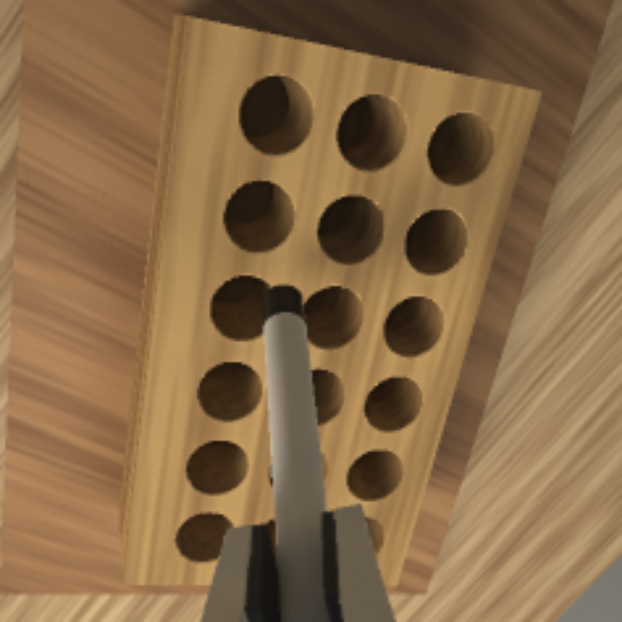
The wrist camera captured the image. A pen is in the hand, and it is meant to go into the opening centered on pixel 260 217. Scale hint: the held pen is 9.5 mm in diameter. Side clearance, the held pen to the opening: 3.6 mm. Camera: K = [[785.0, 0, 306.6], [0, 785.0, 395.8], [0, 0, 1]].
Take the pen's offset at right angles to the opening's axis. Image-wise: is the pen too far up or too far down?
Too far down
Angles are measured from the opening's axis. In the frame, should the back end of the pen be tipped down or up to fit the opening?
up
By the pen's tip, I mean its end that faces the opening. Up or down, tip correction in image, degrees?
Down 20°
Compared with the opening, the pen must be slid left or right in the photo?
Left
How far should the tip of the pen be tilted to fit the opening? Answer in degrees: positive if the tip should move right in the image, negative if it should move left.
-8°
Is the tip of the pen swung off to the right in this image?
Yes.
